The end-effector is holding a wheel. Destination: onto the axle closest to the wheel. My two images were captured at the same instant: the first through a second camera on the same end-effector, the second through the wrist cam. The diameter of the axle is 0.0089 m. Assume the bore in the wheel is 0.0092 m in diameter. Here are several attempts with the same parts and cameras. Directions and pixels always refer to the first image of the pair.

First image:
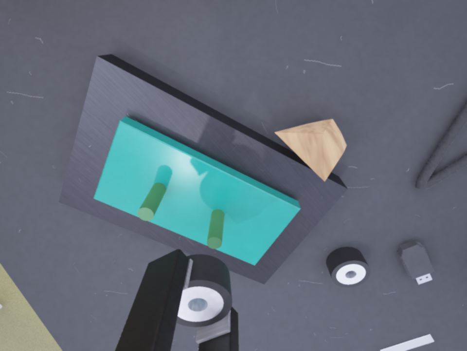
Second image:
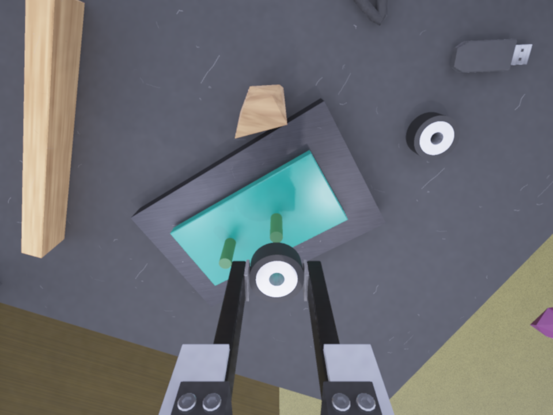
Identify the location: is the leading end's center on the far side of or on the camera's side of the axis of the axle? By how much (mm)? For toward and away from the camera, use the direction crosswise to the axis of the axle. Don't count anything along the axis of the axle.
Far side, 4.3 mm

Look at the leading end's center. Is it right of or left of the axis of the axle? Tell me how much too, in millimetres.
Left, 5.6 mm

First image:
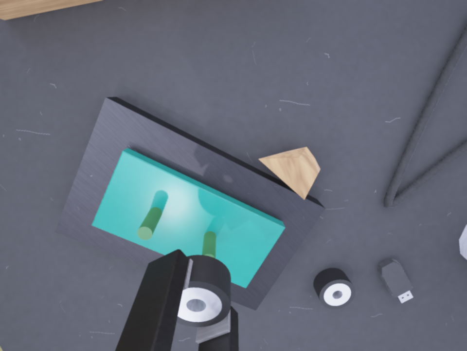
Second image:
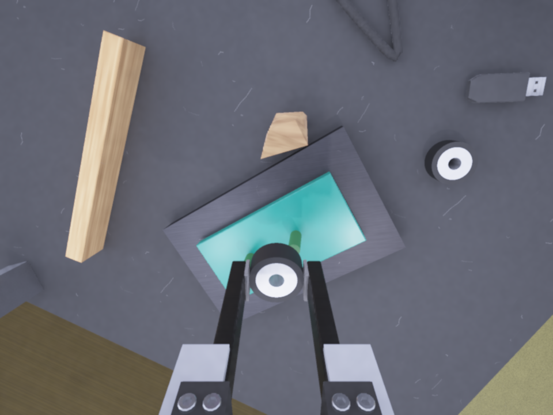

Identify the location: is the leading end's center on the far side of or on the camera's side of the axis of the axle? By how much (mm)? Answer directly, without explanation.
Camera's side, 8.8 mm

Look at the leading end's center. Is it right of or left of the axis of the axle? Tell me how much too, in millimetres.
Left, 3.7 mm

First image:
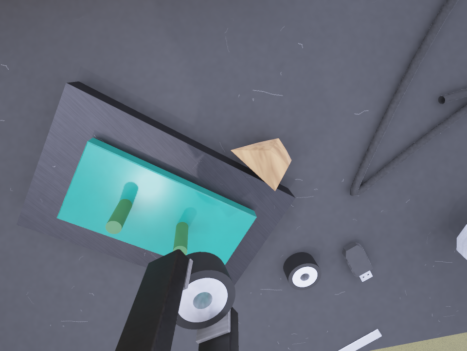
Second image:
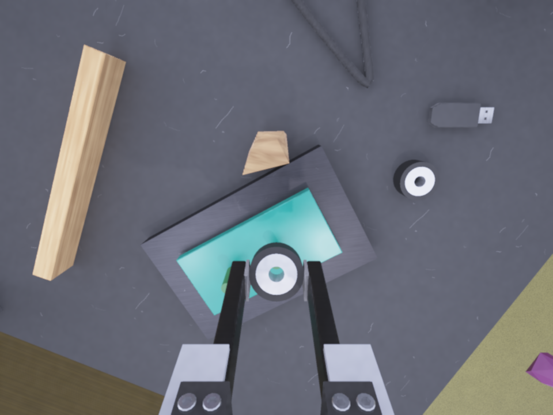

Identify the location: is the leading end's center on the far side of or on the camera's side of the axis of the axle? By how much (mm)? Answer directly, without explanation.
Camera's side, 7.1 mm

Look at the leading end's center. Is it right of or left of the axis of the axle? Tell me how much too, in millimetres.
Right, 9.9 mm

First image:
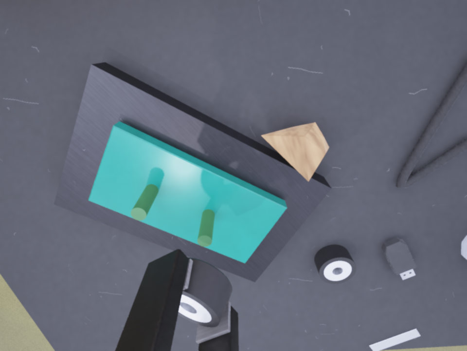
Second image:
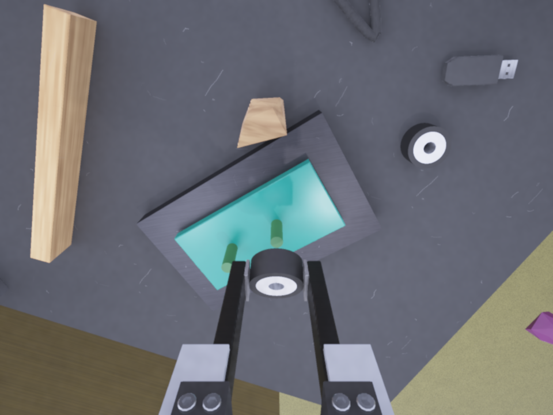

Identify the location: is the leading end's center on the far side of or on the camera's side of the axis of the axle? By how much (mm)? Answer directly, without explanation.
Camera's side, 2.0 mm

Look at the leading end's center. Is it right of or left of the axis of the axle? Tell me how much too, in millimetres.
Right, 2.4 mm
